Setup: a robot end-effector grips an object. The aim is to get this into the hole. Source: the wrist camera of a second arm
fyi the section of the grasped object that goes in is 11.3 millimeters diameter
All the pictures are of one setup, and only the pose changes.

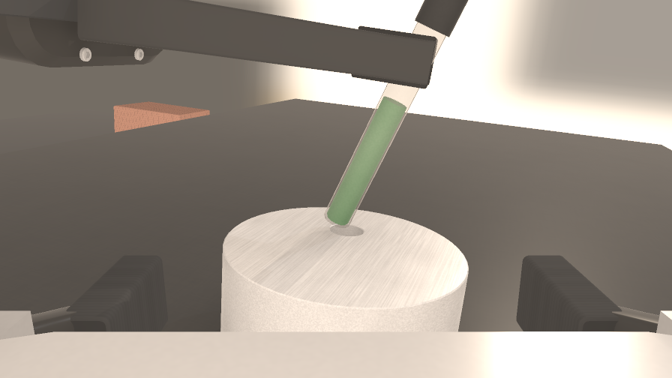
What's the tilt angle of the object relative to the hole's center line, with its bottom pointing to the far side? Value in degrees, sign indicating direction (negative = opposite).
4.8

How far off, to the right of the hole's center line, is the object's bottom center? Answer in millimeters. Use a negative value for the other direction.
-4.7

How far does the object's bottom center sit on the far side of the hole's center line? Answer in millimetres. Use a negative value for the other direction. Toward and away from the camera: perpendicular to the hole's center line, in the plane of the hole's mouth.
-2.0

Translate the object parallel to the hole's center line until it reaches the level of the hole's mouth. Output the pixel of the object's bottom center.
[335, 230]

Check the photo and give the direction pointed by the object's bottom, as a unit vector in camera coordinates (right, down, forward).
[-0.41, 0.84, 0.34]

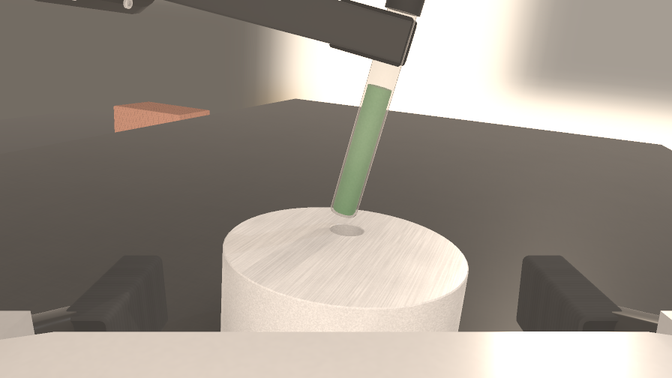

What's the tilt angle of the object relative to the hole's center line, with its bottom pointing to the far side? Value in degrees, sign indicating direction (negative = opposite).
1.5

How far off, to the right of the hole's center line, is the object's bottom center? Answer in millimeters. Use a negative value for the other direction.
-2.2

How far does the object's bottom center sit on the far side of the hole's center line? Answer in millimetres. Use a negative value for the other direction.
3.6

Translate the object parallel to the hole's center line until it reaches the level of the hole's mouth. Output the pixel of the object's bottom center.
[341, 226]

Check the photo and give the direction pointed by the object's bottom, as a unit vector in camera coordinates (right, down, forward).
[-0.26, 0.92, 0.30]

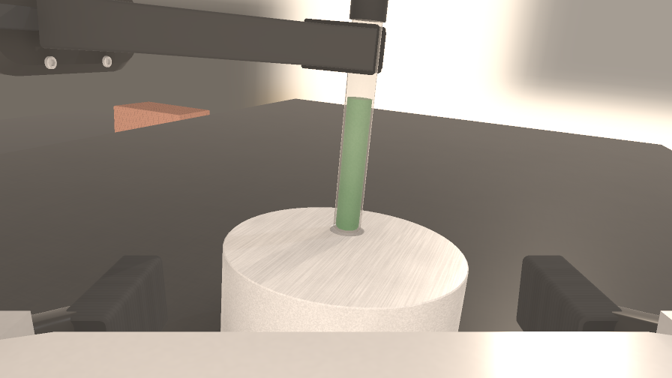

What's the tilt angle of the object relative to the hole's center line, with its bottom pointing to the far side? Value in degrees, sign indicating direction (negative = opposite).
0.0

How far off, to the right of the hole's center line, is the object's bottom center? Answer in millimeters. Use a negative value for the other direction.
0.0

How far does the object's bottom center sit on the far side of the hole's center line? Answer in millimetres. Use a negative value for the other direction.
0.0

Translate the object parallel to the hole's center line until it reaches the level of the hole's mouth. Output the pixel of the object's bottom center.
[346, 229]

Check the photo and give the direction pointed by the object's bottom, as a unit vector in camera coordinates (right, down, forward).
[-0.09, 0.96, 0.28]

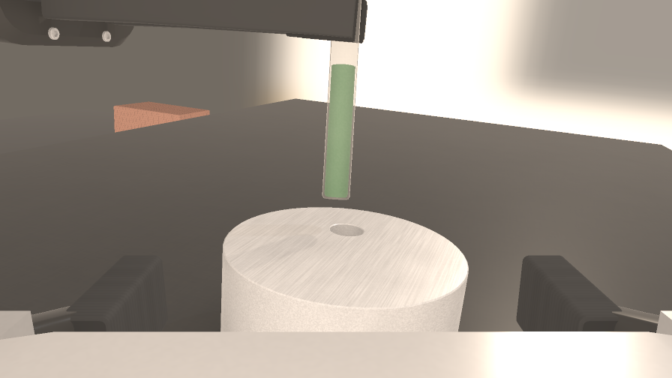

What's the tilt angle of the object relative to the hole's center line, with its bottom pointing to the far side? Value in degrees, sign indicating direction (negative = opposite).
-13.0

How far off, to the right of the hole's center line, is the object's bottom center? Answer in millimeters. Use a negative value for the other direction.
-5.7

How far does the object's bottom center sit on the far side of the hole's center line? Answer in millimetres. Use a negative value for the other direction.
1.1

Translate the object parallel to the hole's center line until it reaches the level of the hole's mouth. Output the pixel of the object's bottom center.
[333, 227]

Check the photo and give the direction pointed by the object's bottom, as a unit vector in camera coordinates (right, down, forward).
[-0.06, 1.00, 0.06]
